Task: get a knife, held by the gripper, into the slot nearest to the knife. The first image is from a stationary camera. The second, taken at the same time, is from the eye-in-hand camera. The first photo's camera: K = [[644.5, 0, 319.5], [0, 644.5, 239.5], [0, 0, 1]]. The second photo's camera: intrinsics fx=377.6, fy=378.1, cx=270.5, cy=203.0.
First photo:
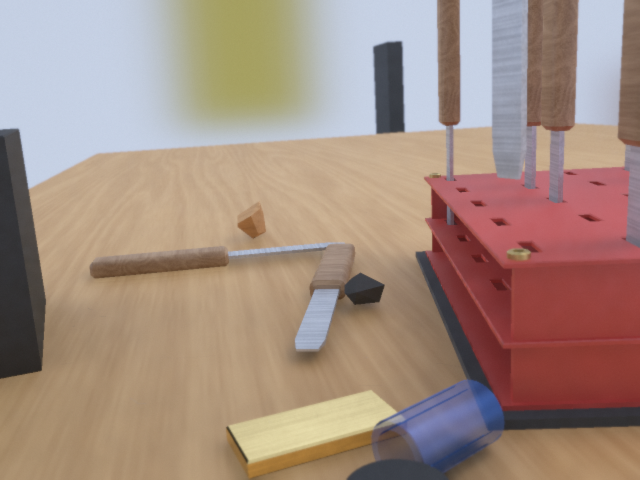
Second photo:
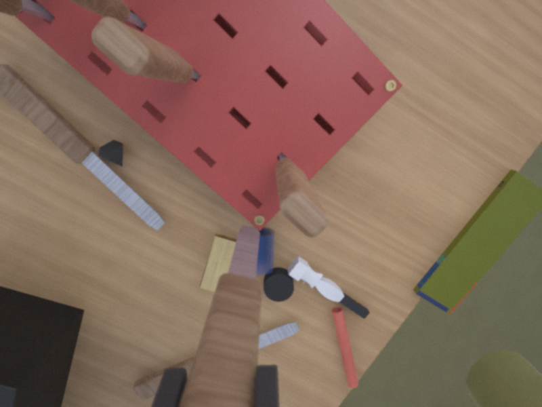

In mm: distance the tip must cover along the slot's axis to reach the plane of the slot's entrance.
22.3 mm

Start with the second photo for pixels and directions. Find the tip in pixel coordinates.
x=250, y=227

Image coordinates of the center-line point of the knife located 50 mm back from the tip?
x=244, y=262

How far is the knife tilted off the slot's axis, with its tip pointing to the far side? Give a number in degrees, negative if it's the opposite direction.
1

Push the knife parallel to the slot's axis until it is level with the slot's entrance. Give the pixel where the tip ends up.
x=251, y=216

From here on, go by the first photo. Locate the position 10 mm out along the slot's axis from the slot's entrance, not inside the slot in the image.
x=530, y=214

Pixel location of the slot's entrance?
x=530, y=246

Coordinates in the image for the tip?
x=508, y=178

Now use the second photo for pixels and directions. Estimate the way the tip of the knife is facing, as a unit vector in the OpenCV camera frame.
[0.00, -0.25, 0.97]

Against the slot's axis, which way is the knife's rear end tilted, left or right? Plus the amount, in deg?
Left, 1°

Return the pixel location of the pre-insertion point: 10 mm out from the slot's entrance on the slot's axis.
x=251, y=204

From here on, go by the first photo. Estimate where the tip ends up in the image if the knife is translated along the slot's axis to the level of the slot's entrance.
x=508, y=253

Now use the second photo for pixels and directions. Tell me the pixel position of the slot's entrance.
x=252, y=199

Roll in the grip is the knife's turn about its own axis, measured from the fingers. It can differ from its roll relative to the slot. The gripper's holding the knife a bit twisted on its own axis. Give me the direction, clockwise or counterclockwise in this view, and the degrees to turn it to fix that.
Counterclockwise, 16°

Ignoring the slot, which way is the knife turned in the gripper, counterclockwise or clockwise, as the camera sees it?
It's turned clockwise in the gripper.

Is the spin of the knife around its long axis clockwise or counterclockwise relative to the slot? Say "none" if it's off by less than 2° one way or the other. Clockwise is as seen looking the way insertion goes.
Counterclockwise

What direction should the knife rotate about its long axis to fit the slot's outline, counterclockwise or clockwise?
Clockwise

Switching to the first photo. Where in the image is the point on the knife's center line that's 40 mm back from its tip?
x=509, y=33

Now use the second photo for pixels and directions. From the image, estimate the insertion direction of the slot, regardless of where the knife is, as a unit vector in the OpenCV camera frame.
[-0.01, -0.27, 0.96]

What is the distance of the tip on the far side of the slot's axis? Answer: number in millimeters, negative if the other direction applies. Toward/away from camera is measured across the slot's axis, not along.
11.0
